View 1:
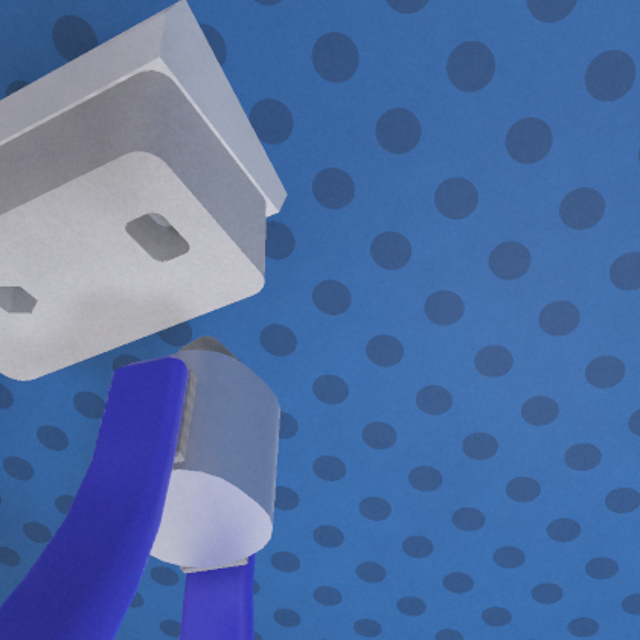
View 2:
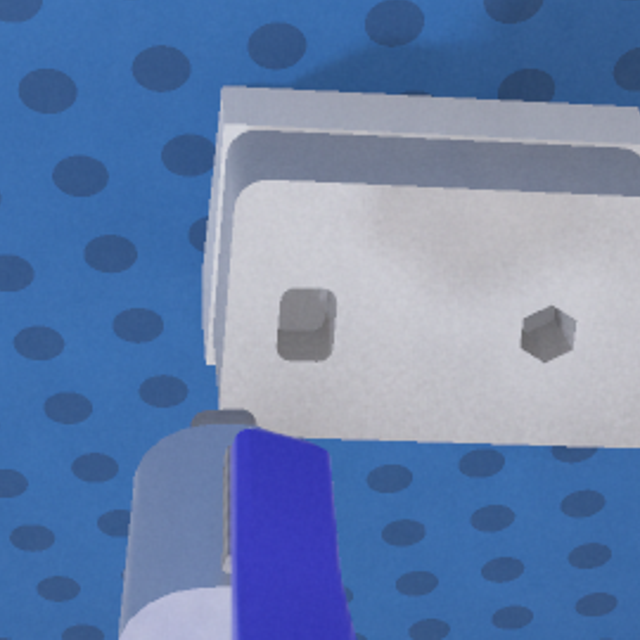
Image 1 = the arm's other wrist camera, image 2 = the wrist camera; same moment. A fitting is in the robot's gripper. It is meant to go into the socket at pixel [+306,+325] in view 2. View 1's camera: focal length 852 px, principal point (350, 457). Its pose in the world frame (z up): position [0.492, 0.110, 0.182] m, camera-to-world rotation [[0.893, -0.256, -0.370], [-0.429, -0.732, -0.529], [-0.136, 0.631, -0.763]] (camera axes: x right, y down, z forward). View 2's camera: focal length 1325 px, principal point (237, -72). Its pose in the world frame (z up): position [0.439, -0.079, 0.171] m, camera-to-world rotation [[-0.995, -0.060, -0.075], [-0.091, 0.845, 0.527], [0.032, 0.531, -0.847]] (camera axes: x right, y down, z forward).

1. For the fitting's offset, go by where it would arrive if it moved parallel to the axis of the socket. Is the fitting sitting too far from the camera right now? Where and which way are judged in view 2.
No
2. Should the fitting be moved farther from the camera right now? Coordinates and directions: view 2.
Yes
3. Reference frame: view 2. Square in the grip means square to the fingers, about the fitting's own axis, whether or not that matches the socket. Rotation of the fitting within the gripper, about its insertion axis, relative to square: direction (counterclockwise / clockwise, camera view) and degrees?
counterclockwise, 21°
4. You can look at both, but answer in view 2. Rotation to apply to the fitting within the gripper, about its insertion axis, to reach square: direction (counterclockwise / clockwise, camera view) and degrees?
clockwise, 21°
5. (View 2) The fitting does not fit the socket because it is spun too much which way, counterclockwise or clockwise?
counterclockwise
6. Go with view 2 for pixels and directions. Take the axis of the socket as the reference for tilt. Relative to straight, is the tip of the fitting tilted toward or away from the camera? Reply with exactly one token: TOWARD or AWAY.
TOWARD
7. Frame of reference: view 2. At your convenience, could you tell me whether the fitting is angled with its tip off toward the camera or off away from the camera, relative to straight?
Toward
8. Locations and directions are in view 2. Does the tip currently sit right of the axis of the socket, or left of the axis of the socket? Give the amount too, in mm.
Left, 13.3 mm
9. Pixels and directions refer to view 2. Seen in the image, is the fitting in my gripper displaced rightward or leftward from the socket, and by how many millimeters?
Leftward, 13.3 mm
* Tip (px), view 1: (213, 362)
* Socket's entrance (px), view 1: (157, 238)
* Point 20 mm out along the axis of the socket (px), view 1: (148, 320)
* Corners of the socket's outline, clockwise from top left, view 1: (119, 225), (156, 209), (194, 249), (159, 264)
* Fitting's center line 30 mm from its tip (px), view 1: (192, 509)
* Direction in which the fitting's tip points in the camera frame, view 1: [-0.01, -0.76, 0.65]
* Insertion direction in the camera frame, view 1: [-0.03, -0.86, 0.51]
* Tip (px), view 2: (225, 445)
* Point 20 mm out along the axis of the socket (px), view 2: (324, 396)
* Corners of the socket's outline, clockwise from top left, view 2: (281, 286), (338, 289), (331, 362), (275, 360)
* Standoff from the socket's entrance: 33.6 mm
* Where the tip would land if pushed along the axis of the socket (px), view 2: (212, 315)
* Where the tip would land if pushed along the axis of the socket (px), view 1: (222, 214)
